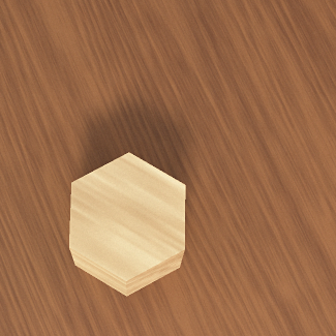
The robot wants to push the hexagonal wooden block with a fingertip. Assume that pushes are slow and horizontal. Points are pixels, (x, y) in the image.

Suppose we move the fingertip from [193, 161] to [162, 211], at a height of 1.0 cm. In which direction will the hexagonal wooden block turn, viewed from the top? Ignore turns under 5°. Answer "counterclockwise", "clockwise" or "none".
clockwise
